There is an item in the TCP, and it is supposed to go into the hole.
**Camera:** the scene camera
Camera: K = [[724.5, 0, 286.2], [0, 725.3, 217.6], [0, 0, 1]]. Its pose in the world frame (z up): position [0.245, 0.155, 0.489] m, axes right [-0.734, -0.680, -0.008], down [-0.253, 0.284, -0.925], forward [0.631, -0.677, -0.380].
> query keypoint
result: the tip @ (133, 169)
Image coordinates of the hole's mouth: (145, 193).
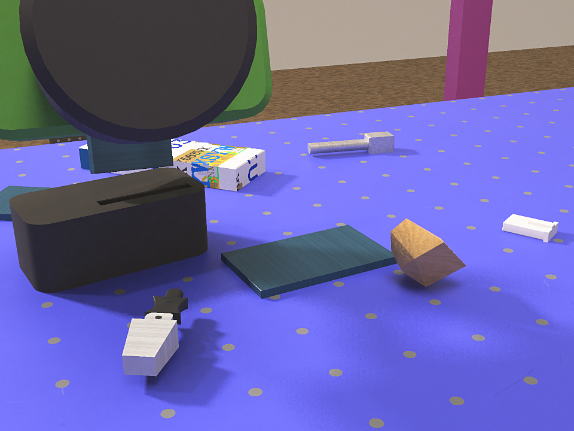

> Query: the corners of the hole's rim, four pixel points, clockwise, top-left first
(97, 201), (187, 183), (191, 186), (101, 205)

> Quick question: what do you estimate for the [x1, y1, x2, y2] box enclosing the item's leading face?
[90, 165, 173, 174]

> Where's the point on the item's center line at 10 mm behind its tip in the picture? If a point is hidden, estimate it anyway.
(131, 147)

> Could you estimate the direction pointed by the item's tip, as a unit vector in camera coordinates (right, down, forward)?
[0.09, 0.99, 0.10]

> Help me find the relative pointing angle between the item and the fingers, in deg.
91°

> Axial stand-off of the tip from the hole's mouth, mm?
7.4 mm

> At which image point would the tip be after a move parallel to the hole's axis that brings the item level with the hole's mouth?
(135, 185)

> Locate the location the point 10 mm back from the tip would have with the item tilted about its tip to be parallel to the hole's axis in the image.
(131, 147)

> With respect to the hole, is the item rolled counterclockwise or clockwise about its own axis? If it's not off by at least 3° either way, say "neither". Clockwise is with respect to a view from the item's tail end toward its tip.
counterclockwise

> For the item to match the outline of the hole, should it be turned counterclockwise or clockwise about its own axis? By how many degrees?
clockwise, 12°

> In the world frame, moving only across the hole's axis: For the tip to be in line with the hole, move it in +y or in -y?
+y

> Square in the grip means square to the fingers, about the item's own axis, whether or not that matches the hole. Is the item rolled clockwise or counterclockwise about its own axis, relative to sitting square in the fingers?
counterclockwise

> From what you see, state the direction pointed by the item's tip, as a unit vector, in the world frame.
[-0.25, 0.15, -0.95]

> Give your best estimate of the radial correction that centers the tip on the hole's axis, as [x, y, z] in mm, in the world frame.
[-11.7, 3.1, 0.0]

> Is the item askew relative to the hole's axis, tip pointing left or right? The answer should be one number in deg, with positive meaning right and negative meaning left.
+1

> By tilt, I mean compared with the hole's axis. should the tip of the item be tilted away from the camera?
yes

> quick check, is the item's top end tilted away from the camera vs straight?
yes

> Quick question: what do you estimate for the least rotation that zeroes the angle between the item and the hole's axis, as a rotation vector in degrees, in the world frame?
[-9, -15, 0]

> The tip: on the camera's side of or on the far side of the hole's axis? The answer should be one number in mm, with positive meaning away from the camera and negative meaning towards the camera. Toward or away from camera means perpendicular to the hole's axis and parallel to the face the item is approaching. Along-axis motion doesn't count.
+11.4

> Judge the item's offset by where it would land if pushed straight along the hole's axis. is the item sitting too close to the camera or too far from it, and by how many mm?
too far from the camera, 11.4 mm
